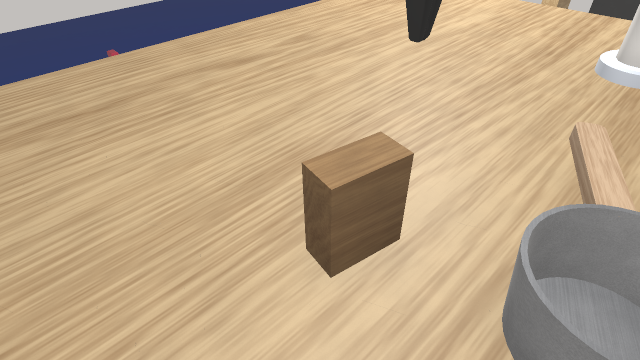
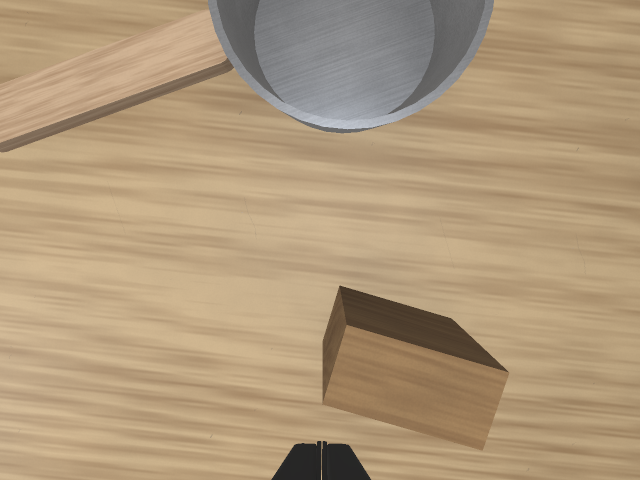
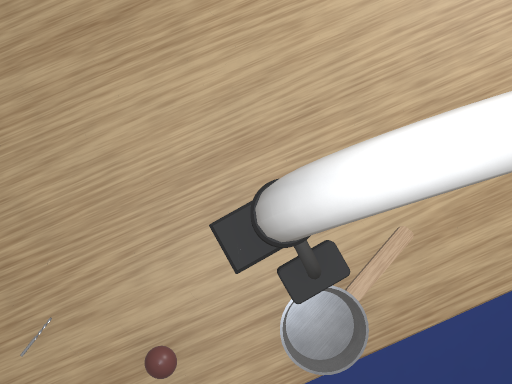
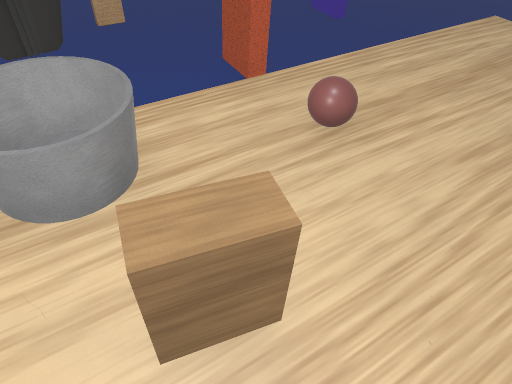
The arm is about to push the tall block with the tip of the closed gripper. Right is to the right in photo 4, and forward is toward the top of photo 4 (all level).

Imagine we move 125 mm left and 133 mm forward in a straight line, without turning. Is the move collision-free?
Yes
